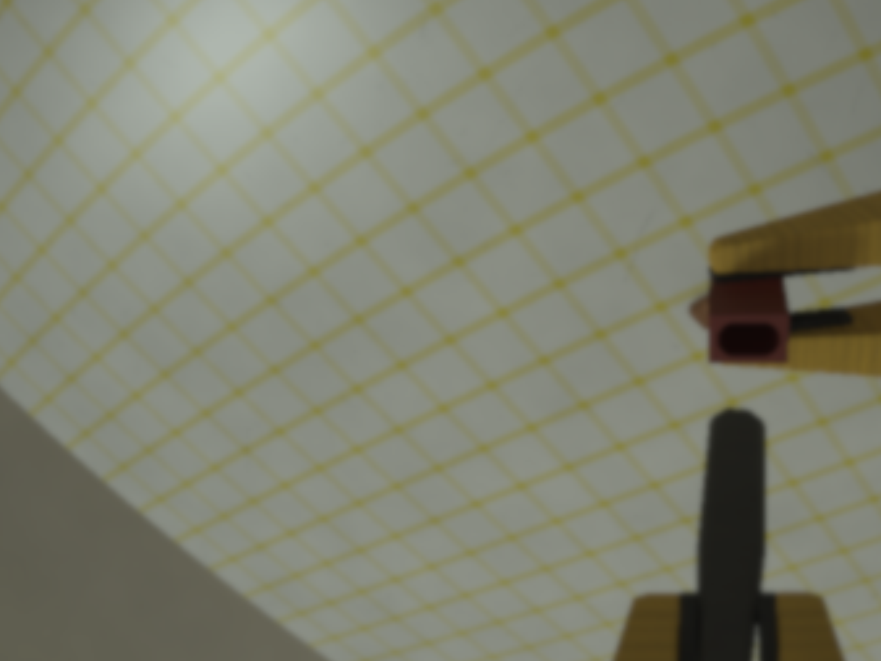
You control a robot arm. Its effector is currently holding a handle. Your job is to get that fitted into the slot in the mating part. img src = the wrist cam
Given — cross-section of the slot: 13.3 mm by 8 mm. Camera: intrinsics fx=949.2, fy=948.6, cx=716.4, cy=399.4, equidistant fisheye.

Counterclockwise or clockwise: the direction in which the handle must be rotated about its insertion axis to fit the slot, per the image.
counterclockwise
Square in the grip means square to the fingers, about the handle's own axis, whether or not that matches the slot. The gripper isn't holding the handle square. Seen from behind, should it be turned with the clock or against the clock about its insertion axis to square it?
It should be turned against the clock.
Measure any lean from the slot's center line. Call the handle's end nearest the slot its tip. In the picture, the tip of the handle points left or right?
right
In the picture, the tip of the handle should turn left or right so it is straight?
left
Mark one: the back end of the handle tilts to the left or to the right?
left
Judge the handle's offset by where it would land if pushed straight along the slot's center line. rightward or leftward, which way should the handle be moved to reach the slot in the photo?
rightward
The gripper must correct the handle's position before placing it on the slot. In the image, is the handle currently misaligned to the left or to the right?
To the left
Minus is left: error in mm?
-2.9 mm
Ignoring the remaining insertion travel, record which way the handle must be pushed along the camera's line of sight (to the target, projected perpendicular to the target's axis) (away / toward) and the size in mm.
Toward, 3.2 mm
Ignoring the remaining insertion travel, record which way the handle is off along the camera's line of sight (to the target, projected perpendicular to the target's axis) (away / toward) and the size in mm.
Away, 3.2 mm
